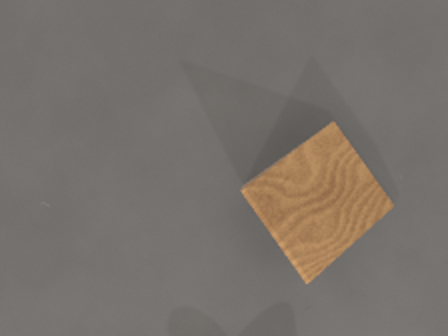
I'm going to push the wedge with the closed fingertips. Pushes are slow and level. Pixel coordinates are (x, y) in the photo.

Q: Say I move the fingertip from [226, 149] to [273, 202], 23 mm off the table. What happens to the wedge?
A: It slides, and turns counterclockwise by about 25° (seen from above).
